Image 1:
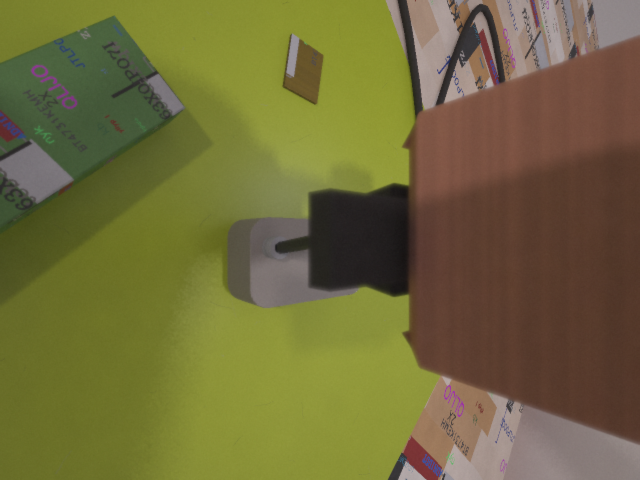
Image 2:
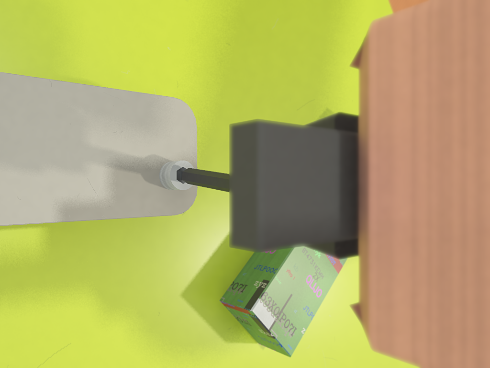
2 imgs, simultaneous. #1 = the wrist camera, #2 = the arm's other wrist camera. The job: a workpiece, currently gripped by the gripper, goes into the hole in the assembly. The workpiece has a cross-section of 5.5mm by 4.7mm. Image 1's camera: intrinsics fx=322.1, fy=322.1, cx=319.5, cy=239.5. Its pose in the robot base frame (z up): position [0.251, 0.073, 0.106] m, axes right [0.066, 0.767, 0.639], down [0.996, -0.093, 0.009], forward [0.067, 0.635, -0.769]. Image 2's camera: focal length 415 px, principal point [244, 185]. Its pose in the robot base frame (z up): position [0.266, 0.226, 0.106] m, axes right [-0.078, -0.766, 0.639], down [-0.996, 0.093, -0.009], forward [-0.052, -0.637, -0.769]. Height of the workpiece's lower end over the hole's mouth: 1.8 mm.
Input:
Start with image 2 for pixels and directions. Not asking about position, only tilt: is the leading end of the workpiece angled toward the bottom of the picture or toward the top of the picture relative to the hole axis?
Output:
Up

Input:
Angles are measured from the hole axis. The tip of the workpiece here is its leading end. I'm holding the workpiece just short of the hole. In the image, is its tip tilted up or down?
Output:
Up

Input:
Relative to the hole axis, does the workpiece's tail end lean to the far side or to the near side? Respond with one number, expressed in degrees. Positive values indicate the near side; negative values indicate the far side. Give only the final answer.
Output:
-1.4
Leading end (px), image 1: [281, 247]
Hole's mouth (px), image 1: [280, 247]
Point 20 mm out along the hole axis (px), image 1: [307, 249]
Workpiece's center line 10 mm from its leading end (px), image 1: [293, 245]
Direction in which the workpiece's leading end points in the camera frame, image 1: [-0.61, 0.12, 0.78]
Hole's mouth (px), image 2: [183, 175]
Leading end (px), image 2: [187, 175]
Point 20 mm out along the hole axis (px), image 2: [217, 173]
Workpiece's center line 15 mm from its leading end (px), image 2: [214, 180]
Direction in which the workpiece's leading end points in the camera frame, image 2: [-0.66, -0.12, 0.74]
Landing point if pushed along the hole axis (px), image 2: [184, 175]
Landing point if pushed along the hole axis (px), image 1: [278, 247]
